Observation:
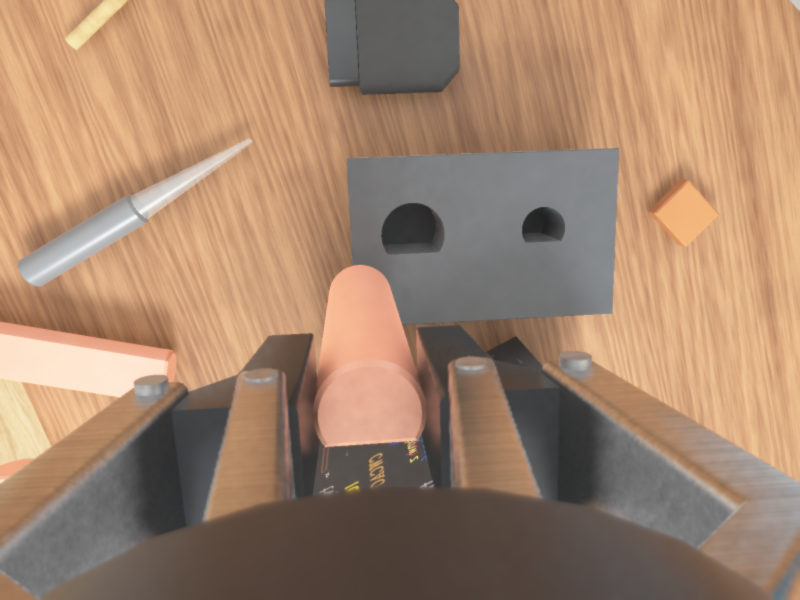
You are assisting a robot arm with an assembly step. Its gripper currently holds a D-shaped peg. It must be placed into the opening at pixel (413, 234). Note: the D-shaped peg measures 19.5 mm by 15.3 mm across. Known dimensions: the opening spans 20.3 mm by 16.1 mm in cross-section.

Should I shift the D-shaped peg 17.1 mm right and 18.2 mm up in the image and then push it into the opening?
Yes. It's already straight, so go ahead.
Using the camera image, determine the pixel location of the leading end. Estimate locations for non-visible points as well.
[360, 295]
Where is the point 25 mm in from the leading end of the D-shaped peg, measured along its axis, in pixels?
[361, 313]
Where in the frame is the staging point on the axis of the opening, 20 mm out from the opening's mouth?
[418, 243]
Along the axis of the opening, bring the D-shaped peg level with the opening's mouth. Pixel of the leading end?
[360, 291]
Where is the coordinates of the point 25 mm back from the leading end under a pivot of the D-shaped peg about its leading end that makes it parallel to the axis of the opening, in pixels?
[360, 314]
